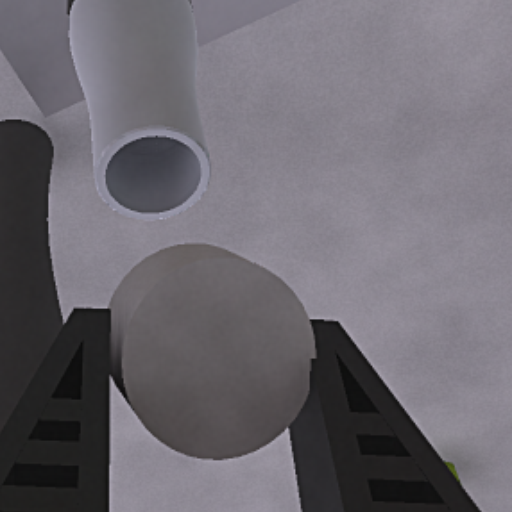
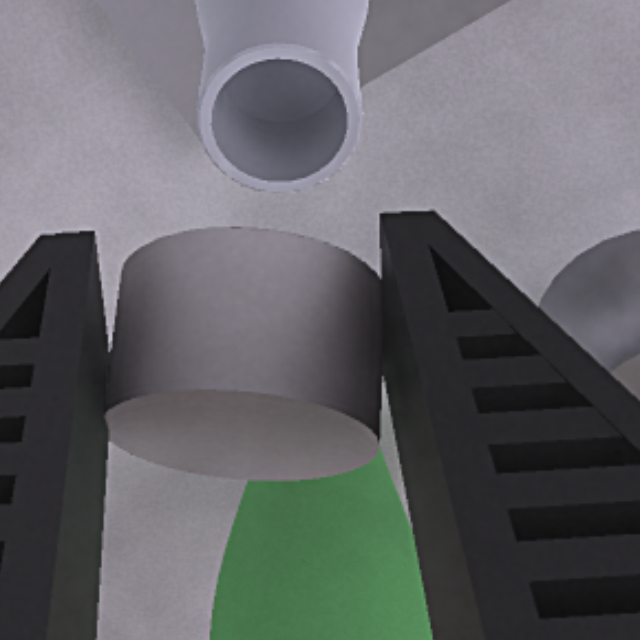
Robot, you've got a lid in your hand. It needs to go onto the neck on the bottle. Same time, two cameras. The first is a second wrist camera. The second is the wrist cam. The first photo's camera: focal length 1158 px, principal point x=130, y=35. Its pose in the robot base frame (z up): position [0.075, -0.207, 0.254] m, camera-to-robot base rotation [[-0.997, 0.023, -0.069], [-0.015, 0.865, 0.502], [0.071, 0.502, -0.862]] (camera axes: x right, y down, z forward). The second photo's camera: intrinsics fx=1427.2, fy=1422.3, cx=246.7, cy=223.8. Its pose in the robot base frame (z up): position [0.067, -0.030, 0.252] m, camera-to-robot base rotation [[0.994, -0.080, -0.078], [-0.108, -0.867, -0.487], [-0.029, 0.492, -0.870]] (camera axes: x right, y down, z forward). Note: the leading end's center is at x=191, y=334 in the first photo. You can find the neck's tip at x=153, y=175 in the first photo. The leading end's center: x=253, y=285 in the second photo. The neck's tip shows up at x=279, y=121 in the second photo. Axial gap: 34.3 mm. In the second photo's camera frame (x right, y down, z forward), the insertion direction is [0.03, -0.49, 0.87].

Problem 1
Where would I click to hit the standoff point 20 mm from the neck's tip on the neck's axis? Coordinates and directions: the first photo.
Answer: x=165, y=261
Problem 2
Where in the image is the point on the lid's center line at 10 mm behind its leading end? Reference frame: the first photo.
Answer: x=210, y=350
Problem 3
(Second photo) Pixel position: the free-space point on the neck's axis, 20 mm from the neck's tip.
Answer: x=277, y=208
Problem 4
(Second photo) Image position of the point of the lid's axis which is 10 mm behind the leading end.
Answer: x=244, y=389
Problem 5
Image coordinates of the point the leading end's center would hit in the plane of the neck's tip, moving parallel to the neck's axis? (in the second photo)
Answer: x=260, y=122
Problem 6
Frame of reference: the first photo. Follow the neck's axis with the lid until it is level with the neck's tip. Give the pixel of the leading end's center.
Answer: x=166, y=175
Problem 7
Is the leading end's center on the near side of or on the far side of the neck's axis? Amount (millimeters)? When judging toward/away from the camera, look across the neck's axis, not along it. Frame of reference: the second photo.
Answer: Far side, 0.1 mm
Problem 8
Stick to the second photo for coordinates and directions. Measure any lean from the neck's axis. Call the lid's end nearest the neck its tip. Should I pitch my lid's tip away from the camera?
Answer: Yes.
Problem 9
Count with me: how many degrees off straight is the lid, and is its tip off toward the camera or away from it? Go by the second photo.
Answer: 34 degrees, toward the camera.
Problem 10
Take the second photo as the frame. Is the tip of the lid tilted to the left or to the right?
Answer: The tip is tilted to the right.
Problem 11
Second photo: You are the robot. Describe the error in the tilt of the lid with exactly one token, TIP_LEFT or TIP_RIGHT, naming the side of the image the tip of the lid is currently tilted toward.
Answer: TIP_RIGHT
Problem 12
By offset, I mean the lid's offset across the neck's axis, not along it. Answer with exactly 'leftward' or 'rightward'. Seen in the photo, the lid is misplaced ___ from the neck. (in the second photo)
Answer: leftward
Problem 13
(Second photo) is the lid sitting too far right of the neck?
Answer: no
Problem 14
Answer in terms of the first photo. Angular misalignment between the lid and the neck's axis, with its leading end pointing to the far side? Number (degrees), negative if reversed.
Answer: +32
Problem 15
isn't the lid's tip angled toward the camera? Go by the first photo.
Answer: no
